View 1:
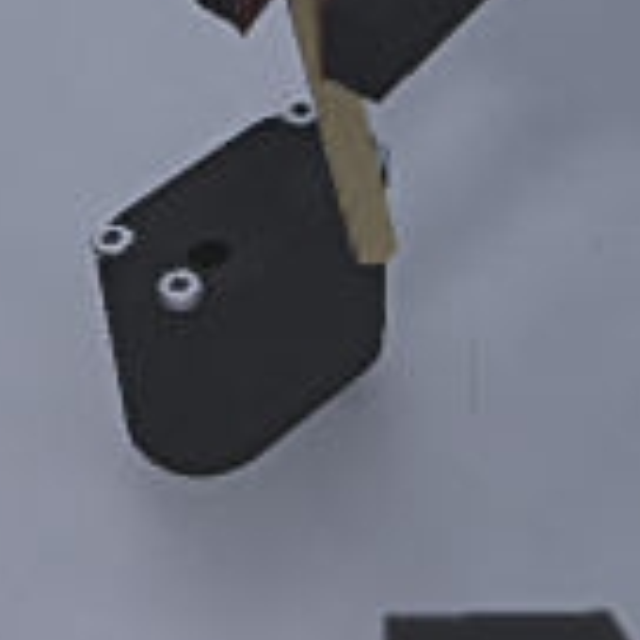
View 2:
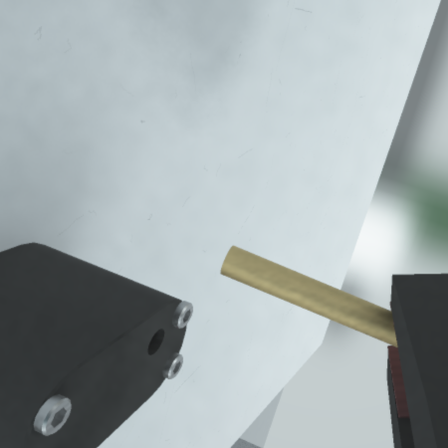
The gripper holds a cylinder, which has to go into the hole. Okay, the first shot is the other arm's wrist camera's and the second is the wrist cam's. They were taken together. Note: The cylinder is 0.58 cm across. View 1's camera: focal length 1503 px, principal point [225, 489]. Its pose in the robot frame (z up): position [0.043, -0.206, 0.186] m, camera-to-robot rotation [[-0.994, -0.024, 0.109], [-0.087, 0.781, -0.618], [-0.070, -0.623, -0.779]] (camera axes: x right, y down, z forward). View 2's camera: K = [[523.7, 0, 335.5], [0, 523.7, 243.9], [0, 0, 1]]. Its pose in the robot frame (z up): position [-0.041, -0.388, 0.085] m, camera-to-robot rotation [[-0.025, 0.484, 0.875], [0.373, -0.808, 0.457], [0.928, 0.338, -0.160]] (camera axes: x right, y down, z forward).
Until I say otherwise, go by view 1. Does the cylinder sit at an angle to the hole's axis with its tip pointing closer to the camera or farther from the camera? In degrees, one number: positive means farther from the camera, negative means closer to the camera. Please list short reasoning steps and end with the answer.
If it were straight, the cylinder would be seen about 48° from end-on
It's seen about 46° from end-on
Its rear end leans 48 - 46 = 2° closer to the camera, so its tip points farther from the camera
Final answer: 2

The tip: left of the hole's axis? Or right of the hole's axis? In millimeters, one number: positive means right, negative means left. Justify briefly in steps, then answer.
Tip at [374, 248], hole at [208, 253]
Gap along the axis ≈ 14.1 mm
Pushed straight in, it lands at [374, 324]
Its miss has a component of 161.4 px right
Scale that way ≈ 7.09 px/mm
Offset = 161.4 / 7.09 = 22.8 mm
Final answer: 22.8

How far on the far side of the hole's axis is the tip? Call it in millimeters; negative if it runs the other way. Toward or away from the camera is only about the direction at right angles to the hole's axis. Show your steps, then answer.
View 1: tip at [374, 248], hole at [208, 253]
View 2: tip at [227, 259], hole at [156, 341]
Let g be the gap along the axis, d the offset away from view 1's camera, and s the offset to the right in view 1
s ≈ 22.8 mm
In view 1 it looks -1.6 mm out along the axis: 0.74 g + 0.67 d - 0.05 s = -1.6
In view 2 it looks -18.3 mm across the axis (down is positive): 1.0 d - 0.08 s = -18.3
Solving: g = 14.3 mm, d = -16.5 mm
Final answer: -16.5

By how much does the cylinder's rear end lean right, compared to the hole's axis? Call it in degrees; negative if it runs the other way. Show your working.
Tip at [374, 248]
30 mm back along its center line: [328, 63]
If it were straight, that would be at [376, 52]
The difference has a component of 48.3 px left
At about 8.75 px/mm, that's 48.3 / 8.75 = 5.5 mm
Its rear end leans asin(5.5 / 30) = 11° that way, so its tip points right
Final answer: -11
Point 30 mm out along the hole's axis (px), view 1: [190, 80]
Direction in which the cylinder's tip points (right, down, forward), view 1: [0.25, 0.58, 0.77]
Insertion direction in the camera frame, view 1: [0.07, 0.62, 0.78]
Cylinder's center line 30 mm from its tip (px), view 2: [376, 321]
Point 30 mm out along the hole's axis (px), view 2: [281, 394]
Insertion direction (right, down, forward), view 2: [-0.93, -0.34, 0.16]
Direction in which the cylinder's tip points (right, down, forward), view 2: [-0.92, -0.39, -0.02]
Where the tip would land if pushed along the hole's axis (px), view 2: [160, 234]

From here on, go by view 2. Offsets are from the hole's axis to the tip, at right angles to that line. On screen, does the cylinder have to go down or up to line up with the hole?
Down

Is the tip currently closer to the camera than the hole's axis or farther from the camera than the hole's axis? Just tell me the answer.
Closer

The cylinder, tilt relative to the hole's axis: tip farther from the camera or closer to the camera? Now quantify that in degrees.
Closer, 11 degrees
